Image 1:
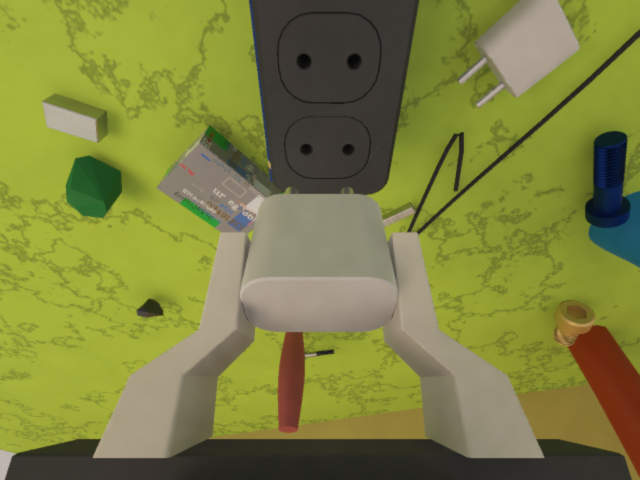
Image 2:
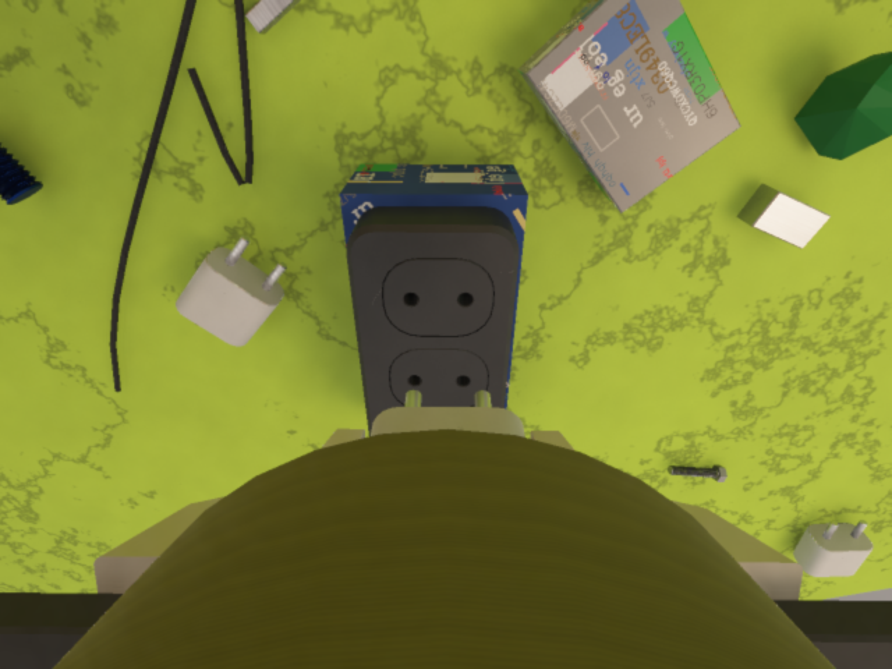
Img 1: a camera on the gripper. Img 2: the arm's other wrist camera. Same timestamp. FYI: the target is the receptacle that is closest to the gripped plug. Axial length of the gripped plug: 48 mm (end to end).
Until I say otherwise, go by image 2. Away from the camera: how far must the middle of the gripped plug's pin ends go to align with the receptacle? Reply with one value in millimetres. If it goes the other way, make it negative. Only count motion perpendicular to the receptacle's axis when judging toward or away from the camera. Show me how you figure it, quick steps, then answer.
Image 2: tip at (448, 394), receptacle at (438, 299)
Image 1: tip at (319, 191), receptacle at (327, 149)
Let g be the gap along the axis, d the offset away from image 2's camera, and s the offset to the right in image 2
s ≈ 3.8 mm
In image 2 it looks 26.3 mm out along the axis: 0.48 g + 0.87 d - 0.02 s = 26.3
In image 1 it looks 13.7 mm out along the axis: 0.47 g - 0.88 d - 0.06 s = 13.7
Solving: g = 42.5 mm, d = 6.9 mm
Final answer: -6.9
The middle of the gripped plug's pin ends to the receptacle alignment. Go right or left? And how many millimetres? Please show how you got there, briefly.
Tip at (448, 394), receptacle at (438, 299)
Gap along the axis ≈ 42.3 mm
Pushed straight in, it lands at (448, 316)
Its miss has a component of 10.8 px right
Scale that way ≈ 2.84 px/mm
Offset = 10.8 / 2.84 = 3.8 mm
Final answer: left, 3.8 mm
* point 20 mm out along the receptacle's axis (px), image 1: (328, 173)
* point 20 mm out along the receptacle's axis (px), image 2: (436, 330)
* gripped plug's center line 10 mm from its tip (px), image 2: (447, 420)
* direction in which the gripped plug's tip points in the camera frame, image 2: [0.01, -0.55, 0.84]
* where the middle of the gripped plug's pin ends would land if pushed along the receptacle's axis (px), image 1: (319, 135)
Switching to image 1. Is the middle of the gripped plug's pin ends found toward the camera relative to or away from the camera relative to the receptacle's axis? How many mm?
toward, 7.0 mm
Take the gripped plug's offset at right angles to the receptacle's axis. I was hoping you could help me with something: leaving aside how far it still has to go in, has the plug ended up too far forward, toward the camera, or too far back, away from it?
forward
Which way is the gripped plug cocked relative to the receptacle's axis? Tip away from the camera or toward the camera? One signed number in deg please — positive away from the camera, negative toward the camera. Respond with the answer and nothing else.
0
